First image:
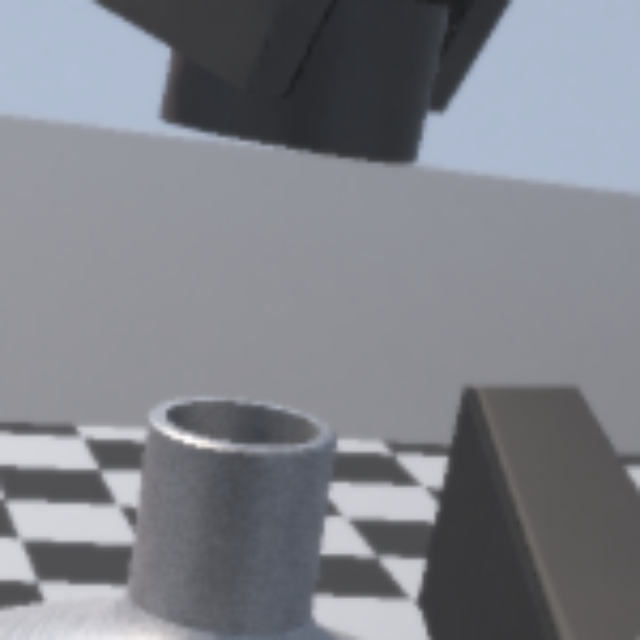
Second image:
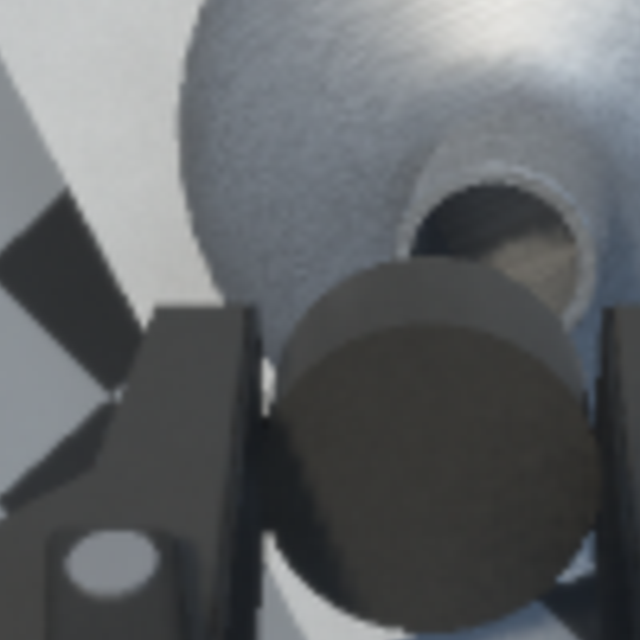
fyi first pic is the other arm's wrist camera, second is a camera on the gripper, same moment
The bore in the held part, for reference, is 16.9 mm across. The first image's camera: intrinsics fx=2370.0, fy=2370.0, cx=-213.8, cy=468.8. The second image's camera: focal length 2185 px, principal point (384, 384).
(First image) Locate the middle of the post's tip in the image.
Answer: (242, 423)
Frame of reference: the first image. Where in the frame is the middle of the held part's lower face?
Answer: (285, 141)
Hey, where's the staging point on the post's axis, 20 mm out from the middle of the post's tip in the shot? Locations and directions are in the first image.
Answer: (273, 190)
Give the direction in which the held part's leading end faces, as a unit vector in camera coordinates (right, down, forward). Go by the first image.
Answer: [-0.16, 0.96, 0.22]
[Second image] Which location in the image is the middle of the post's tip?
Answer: (494, 265)
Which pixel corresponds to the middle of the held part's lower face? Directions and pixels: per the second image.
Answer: (429, 403)
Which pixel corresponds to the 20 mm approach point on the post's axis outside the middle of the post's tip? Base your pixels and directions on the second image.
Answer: (464, 358)
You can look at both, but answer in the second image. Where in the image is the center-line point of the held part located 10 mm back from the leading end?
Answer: (429, 466)
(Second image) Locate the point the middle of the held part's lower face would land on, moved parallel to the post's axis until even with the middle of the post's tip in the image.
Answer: (470, 284)
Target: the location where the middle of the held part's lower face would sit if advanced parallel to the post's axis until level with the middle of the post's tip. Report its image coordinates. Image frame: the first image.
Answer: (247, 431)
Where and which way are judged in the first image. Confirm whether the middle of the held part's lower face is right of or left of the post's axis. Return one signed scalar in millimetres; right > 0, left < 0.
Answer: +0.5
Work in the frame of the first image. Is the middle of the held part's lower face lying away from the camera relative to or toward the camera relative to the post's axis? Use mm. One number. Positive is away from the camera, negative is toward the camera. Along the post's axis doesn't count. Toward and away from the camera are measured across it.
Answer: -2.3
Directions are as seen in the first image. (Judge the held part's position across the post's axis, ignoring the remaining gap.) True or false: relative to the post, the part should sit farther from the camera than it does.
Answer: True
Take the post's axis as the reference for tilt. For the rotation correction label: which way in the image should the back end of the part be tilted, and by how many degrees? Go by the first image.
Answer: Left, 4°
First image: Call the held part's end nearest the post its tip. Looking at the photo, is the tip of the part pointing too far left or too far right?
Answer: It's pointing too far left.
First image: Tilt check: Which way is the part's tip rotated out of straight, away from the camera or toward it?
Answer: The tip is rotated 6° toward the camera.
